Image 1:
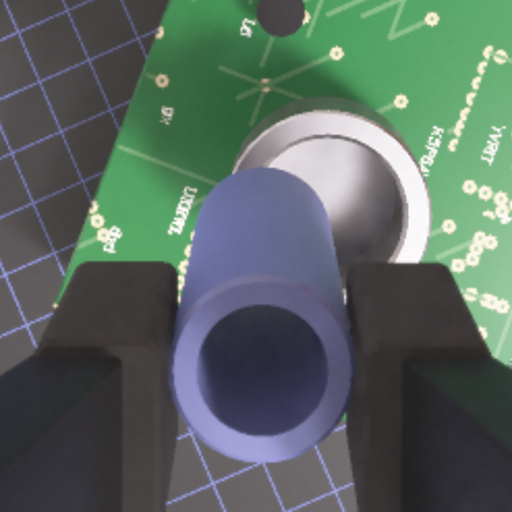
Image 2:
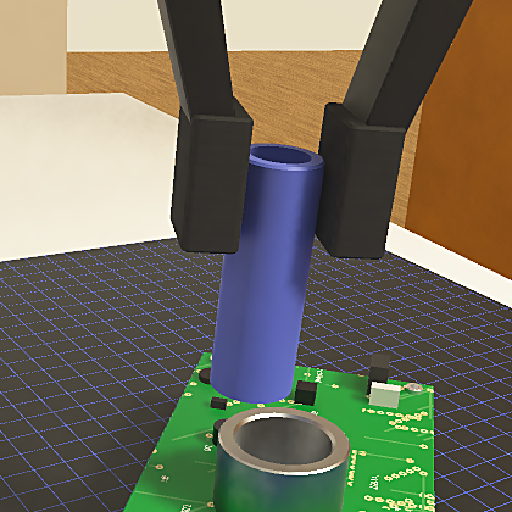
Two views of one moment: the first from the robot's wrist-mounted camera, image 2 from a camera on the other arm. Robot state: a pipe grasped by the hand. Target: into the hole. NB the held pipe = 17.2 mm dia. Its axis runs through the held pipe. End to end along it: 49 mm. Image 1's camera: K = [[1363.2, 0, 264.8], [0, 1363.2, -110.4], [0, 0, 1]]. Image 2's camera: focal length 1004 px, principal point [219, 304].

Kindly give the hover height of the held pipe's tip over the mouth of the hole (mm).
13.1 mm

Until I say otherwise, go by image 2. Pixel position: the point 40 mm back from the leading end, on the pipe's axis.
[274, 200]

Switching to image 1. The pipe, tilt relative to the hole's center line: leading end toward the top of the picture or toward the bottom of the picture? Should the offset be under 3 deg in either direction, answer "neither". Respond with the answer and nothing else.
neither

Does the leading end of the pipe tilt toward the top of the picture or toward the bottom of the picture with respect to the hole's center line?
Up

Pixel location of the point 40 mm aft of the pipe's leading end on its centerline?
[262, 338]

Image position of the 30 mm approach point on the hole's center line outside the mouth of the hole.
[332, 270]

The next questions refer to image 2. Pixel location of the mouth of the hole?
[284, 437]

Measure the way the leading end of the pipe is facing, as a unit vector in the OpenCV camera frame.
[-0.10, 0.91, 0.40]

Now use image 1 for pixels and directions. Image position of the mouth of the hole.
[327, 215]

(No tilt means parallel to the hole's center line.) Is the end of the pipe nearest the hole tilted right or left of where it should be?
left

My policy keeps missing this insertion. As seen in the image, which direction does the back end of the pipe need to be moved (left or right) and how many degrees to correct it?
Left, 2 degrees

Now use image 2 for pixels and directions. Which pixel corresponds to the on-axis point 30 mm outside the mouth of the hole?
[298, 309]

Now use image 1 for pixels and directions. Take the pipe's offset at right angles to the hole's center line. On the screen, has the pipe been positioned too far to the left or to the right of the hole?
It has been positioned too far to the left.

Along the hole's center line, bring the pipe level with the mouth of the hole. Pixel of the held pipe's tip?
[265, 213]

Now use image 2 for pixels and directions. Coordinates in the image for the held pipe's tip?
[250, 383]

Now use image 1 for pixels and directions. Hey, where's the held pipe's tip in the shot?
[262, 234]

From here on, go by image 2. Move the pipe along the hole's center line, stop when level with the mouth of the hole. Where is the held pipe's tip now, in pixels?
[245, 438]
